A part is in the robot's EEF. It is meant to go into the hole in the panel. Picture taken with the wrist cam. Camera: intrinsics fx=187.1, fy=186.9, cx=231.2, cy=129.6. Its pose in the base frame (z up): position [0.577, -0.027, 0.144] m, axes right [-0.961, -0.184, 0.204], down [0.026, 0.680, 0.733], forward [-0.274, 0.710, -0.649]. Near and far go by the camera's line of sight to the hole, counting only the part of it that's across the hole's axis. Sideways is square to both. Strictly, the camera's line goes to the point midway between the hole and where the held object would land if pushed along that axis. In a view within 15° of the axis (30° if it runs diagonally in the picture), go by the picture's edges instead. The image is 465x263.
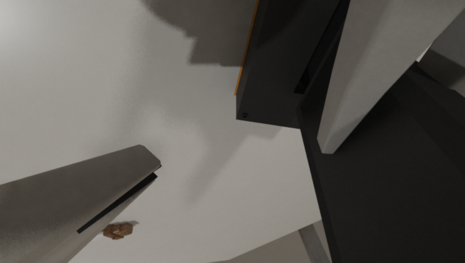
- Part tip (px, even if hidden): [324, 73]
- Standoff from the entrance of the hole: 8.4 mm
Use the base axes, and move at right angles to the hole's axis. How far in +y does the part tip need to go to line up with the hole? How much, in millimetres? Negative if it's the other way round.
-7.4
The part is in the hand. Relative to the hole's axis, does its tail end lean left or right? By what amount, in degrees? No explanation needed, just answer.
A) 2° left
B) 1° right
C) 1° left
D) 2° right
A
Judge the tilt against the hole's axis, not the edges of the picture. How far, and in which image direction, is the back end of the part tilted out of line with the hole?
2° to the left
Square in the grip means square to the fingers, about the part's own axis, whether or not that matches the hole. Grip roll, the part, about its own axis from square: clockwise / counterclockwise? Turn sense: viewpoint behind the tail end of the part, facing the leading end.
Clockwise
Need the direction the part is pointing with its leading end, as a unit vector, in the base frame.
[-0.29, -0.01, -0.96]
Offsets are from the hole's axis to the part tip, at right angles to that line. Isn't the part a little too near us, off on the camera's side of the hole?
No
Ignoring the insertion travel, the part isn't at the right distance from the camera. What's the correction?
Bring it closer to the camera.
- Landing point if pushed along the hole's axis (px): [319, 66]
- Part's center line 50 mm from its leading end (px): [360, 143]
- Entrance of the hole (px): [325, 53]
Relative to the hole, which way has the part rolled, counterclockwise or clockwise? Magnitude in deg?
Counterclockwise, 1°
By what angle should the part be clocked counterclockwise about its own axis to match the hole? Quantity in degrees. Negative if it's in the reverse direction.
-1
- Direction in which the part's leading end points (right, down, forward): [0.08, -0.72, 0.69]
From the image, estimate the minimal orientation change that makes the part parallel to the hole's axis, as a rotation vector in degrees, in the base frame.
[1, -3, 0]
